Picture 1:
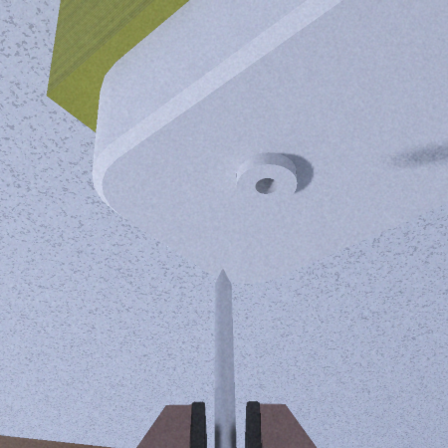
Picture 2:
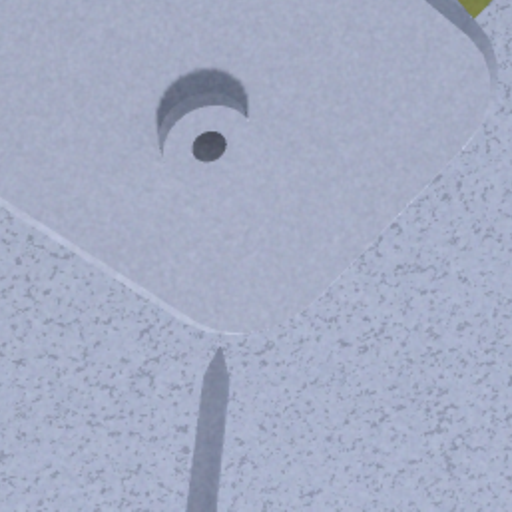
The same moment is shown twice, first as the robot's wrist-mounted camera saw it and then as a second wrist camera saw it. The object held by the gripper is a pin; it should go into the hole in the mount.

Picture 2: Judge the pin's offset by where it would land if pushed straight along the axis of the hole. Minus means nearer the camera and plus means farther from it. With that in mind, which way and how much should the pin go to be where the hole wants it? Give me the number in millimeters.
-5.9 mm
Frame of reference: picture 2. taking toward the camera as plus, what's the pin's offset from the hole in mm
-5.9 mm
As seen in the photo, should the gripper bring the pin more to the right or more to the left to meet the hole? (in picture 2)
It should bring it more to the right.
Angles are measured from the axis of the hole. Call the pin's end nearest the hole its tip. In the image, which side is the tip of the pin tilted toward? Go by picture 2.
Right
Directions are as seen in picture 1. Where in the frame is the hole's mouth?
[266, 186]
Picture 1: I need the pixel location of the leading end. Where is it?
[222, 270]
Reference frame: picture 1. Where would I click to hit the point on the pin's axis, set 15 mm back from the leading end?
[224, 348]
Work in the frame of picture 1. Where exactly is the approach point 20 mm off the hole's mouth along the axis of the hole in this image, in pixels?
[271, 301]
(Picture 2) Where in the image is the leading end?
[220, 348]
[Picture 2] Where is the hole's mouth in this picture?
[209, 146]
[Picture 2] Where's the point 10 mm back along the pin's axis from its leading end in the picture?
[208, 449]
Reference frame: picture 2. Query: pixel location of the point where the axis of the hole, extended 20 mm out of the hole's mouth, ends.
[267, 291]
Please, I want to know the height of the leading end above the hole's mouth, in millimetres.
17.7 mm
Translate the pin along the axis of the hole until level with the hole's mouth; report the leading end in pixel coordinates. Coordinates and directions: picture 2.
[175, 214]
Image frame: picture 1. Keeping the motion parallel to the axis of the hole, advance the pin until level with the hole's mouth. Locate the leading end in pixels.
[222, 166]
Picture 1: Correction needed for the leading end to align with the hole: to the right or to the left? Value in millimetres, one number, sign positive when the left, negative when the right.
-6.5
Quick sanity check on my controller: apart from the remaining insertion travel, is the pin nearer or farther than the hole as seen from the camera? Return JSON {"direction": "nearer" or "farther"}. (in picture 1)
{"direction": "nearer"}
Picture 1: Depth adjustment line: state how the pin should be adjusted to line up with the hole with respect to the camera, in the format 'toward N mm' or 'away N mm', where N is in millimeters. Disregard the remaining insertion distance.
away 4.5 mm
